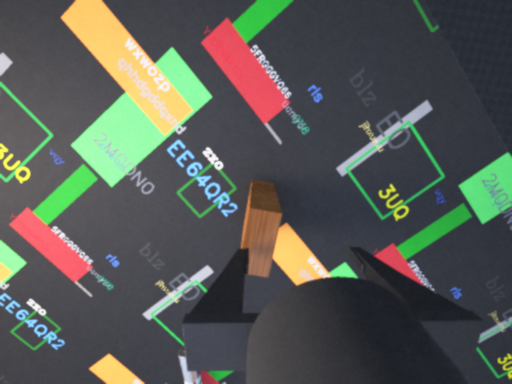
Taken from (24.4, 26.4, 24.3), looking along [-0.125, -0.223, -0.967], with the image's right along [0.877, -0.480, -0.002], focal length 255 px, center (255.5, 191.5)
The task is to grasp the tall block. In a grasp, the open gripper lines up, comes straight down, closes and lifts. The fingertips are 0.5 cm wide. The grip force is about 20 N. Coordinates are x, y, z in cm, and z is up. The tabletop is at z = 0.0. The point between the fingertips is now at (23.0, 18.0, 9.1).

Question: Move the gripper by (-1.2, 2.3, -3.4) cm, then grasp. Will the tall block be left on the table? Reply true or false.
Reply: false
